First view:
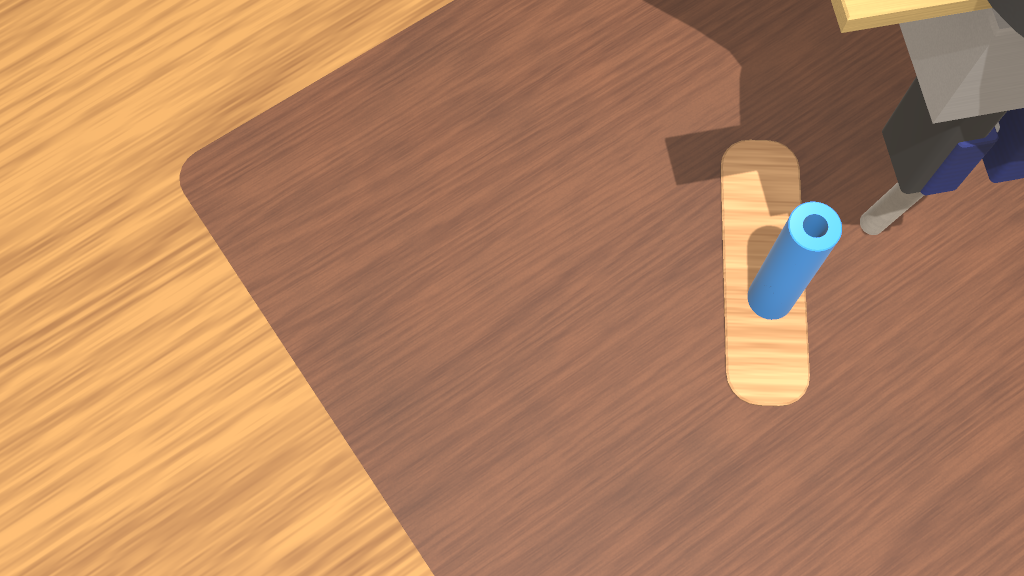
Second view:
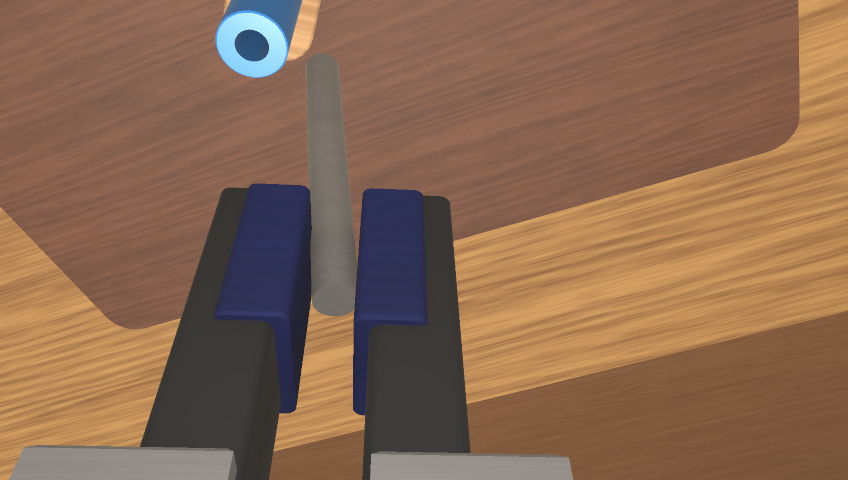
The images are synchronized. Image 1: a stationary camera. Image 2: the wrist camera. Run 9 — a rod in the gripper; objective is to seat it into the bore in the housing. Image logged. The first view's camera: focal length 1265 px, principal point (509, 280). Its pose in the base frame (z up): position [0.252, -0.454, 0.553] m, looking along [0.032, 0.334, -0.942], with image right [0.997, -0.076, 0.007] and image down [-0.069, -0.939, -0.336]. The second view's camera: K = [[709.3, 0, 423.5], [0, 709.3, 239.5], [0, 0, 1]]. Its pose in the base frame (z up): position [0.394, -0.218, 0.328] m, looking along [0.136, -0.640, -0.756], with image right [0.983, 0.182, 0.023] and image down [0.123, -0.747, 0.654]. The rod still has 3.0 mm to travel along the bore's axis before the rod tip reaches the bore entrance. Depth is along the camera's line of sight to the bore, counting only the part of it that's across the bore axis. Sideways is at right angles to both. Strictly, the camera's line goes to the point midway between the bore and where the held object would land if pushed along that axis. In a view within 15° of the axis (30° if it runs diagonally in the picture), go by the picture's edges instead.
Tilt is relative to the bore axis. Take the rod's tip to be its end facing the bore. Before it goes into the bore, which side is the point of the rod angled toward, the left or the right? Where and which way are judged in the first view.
It's angled toward the left.
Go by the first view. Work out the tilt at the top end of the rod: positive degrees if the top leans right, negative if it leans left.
+7.0°
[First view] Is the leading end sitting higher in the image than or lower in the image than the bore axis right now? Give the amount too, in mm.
0.3 mm lower
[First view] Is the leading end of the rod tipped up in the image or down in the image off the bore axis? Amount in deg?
1.3° up
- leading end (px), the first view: (871, 223)
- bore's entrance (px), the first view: (815, 225)
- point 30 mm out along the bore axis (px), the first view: (838, 189)
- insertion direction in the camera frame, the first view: [-0.01, 0.34, 0.94]
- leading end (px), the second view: (322, 68)
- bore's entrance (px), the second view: (251, 45)
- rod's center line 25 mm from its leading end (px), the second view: (325, 124)
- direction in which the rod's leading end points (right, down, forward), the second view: [-0.13, -0.69, 0.71]
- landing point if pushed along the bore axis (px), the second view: (323, 62)
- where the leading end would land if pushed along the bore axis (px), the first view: (869, 226)
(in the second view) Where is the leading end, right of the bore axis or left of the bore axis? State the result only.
right
